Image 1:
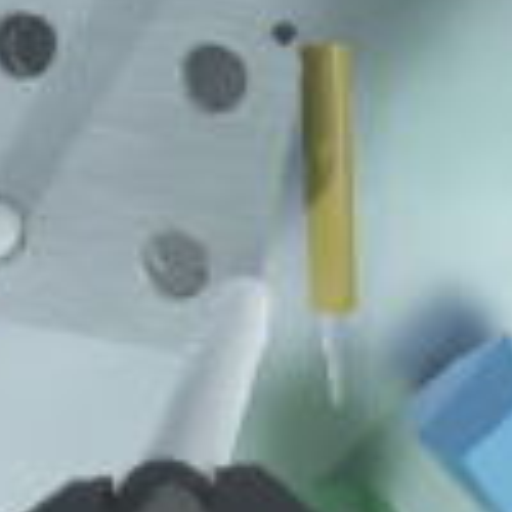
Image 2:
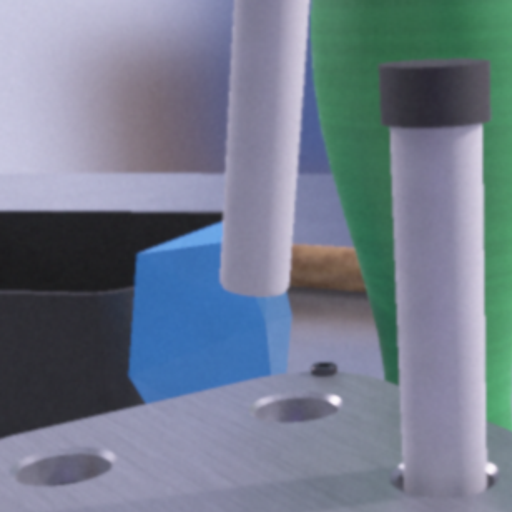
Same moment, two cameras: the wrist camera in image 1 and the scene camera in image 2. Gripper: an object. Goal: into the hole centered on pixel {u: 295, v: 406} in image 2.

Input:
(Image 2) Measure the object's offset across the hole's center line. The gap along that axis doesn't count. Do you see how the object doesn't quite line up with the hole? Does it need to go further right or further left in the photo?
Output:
It needs to go further right.

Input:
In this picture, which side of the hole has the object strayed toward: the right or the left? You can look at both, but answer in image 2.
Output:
It has strayed toward the left.

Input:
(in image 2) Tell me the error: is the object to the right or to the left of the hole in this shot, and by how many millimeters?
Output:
To the left, 6 millimeters

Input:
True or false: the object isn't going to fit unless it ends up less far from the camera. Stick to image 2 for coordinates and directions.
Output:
True

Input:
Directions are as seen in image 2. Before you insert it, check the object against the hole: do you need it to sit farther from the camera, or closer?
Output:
Closer

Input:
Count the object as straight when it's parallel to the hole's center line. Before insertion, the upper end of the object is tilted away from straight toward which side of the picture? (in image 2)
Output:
Right
